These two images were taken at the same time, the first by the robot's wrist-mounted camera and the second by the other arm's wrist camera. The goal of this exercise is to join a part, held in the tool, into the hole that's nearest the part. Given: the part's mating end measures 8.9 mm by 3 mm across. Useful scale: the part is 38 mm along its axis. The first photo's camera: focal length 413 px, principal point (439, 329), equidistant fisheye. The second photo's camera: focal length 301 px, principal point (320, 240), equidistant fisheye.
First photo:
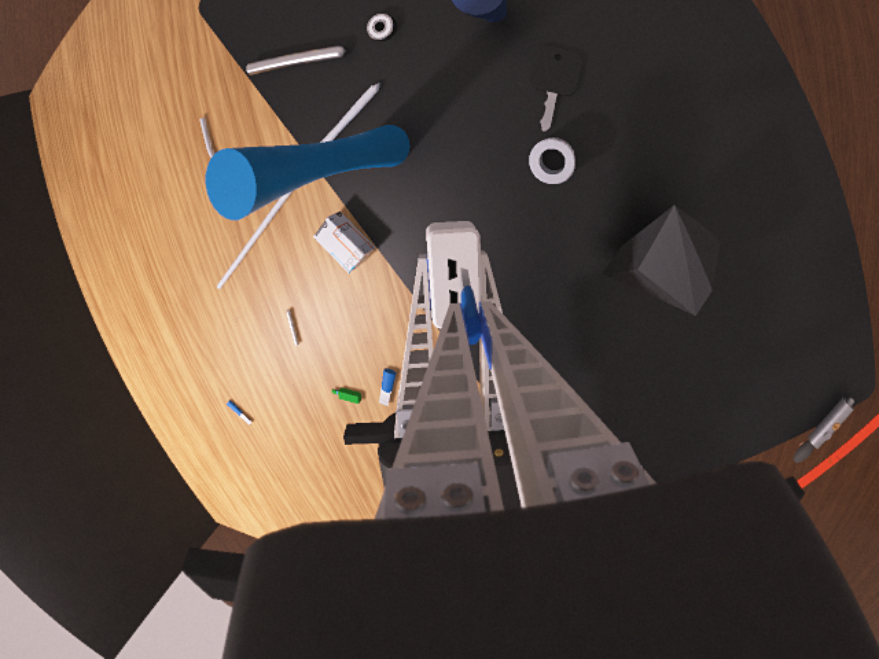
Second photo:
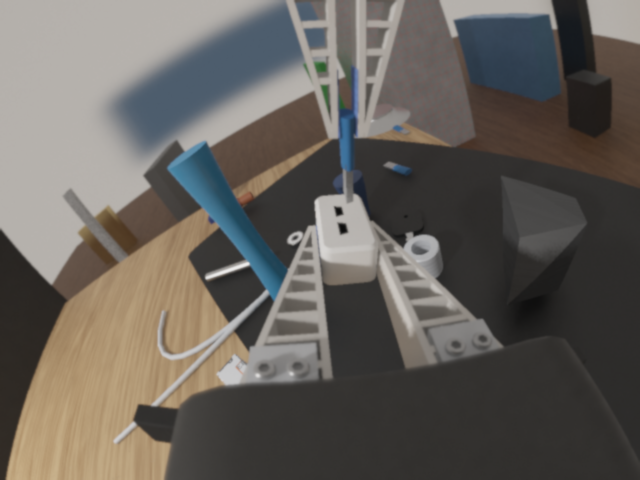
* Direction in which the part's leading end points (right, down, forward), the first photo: [-0.02, -0.58, 0.82]
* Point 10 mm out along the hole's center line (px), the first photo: (454, 276)
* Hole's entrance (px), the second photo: (338, 211)

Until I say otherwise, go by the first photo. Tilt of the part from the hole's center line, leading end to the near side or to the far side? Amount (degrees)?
Near side, 9 degrees
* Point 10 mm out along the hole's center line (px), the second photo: (338, 190)
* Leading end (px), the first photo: (464, 276)
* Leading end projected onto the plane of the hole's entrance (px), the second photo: (348, 211)

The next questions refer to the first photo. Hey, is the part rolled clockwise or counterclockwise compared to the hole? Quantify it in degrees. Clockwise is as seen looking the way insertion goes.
0 degrees

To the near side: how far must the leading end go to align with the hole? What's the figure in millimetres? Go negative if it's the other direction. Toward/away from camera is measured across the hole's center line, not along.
2.2
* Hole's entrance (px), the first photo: (452, 269)
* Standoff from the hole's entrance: 6.9 mm
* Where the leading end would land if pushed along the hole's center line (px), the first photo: (462, 271)
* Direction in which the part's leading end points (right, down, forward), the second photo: [0.08, 0.71, 0.70]
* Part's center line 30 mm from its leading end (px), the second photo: (346, 133)
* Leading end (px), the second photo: (348, 197)

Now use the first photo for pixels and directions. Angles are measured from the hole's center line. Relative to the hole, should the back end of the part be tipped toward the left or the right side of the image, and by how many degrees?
Toward the right side, 4 degrees

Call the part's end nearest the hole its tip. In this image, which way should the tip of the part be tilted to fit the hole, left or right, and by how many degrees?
Left, 4 degrees
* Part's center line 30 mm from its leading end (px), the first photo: (470, 317)
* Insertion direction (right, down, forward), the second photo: [0.05, 0.82, 0.58]

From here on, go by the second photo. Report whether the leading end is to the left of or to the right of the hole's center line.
Right

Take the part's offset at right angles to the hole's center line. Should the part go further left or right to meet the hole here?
left
